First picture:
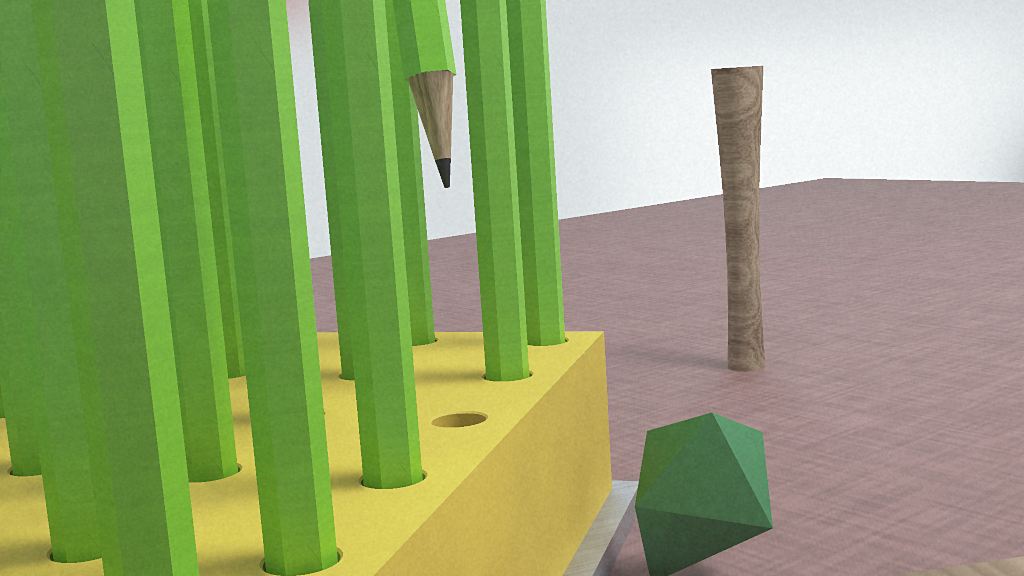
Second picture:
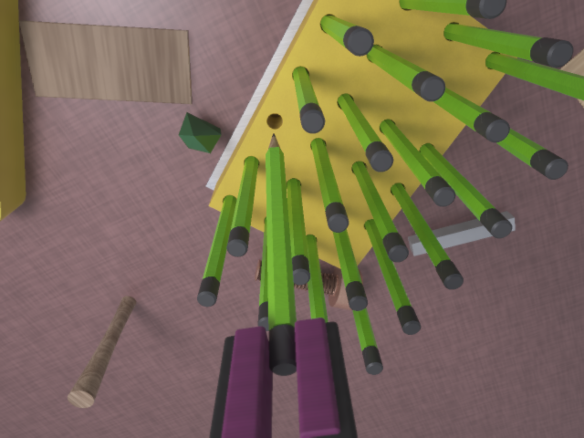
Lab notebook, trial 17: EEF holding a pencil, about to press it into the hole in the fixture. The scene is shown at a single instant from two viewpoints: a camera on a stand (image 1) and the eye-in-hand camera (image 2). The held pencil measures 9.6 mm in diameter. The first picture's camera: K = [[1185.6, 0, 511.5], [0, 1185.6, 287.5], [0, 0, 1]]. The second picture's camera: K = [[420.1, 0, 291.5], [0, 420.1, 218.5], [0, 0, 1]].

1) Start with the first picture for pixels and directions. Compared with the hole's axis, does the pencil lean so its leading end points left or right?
right

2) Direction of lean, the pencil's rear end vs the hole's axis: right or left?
left

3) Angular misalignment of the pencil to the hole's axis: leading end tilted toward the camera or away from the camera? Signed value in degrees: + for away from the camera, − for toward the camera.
-13

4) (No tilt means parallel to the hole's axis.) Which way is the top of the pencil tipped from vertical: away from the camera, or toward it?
away

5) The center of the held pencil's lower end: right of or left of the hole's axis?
right

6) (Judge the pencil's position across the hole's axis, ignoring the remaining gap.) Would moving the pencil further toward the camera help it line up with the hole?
No

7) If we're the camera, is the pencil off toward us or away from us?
toward us
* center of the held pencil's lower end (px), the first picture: [447, 187]
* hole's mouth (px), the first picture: [458, 419]
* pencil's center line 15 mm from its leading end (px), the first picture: [434, 105]
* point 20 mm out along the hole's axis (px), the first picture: [450, 315]
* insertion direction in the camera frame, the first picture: [0.06, 0.98, 0.17]
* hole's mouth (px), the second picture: [274, 121]
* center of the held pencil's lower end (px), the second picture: [273, 133]
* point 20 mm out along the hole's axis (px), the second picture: [274, 130]
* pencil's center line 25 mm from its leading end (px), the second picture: [274, 159]
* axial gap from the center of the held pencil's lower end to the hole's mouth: 44.1 mm
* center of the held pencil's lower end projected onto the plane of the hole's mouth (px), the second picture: [274, 114]
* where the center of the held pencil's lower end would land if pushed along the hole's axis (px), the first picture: [464, 425]
